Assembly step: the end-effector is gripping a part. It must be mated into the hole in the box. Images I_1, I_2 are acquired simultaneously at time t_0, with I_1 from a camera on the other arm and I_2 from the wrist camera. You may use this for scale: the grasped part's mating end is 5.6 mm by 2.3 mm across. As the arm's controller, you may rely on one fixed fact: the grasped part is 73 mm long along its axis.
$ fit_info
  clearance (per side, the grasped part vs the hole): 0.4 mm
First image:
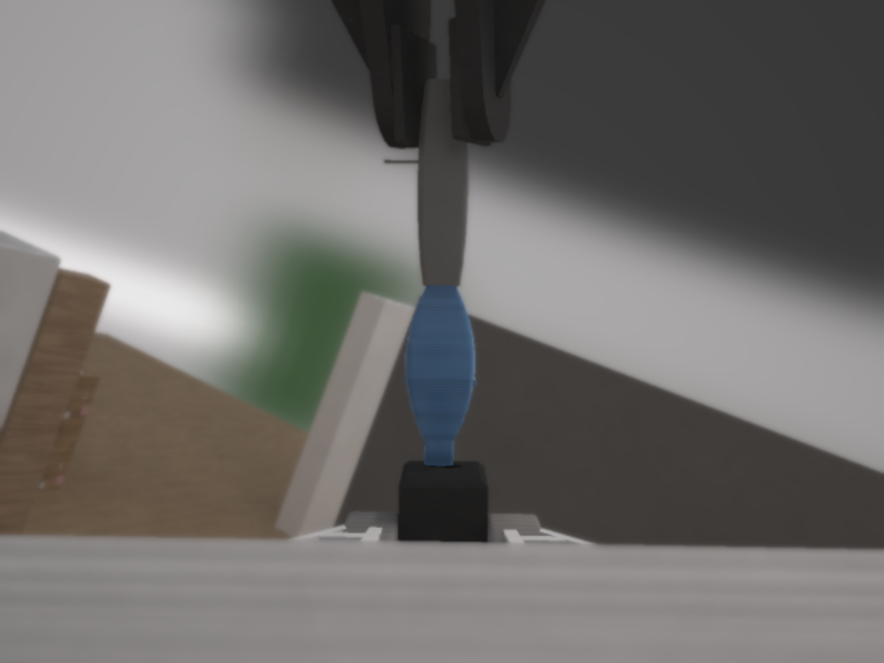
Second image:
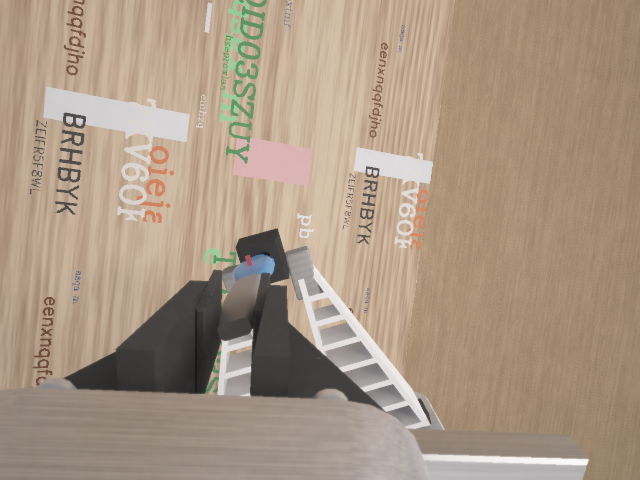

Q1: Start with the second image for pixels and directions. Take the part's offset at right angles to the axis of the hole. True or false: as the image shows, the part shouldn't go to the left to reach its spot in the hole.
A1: True
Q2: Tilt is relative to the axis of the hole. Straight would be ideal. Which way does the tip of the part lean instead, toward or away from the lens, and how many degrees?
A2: Away from the lens, 3°
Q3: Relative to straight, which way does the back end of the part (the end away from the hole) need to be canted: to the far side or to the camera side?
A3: Far side
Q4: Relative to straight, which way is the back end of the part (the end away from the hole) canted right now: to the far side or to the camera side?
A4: Camera side
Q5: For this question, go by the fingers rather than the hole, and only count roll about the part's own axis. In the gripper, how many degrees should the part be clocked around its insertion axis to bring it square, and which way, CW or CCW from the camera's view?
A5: 21° CW
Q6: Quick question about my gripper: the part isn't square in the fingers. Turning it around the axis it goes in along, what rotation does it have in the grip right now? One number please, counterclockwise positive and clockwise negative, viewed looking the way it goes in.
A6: 21°
